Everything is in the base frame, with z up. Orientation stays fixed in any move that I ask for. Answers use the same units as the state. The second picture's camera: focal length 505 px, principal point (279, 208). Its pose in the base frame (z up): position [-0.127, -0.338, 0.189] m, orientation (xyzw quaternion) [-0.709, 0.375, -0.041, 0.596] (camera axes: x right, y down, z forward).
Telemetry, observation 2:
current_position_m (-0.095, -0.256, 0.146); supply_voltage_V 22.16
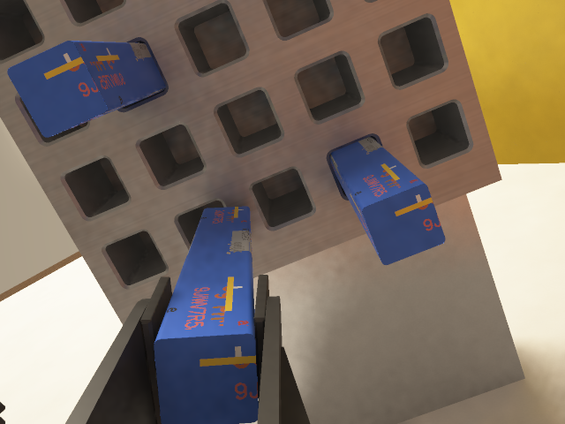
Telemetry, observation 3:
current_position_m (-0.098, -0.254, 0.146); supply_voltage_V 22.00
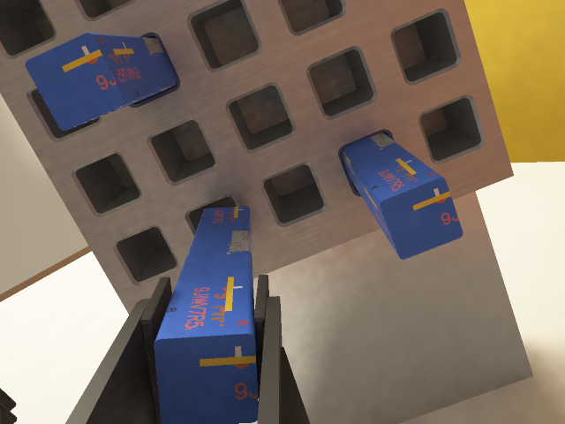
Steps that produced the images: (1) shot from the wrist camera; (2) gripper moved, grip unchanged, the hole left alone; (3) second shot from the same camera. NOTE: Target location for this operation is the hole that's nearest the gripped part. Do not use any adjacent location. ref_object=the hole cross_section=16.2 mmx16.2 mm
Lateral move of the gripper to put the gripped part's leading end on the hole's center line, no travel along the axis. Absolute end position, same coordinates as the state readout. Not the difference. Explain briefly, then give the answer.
Now at (-0.098, -0.254, 0.146)
Move by (-0.003, 0.002, 0.001)
x: -0.098 - 0.003 = -0.101
y: -0.254 + 0.002 = -0.252
z: 0.146 + 0.001 = 0.147
So: (-0.101, -0.252, 0.147)
